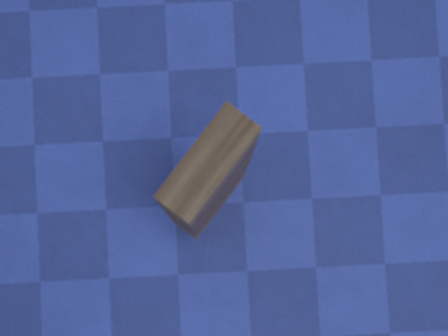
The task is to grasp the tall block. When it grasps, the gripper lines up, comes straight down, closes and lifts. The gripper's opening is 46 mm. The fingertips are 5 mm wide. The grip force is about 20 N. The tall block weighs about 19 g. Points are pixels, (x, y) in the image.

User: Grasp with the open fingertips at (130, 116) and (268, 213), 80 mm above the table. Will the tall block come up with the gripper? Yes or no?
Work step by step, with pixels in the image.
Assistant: Way in: clear.
Between the pads: nothing. They close 4 mm short of it.
Answer: No
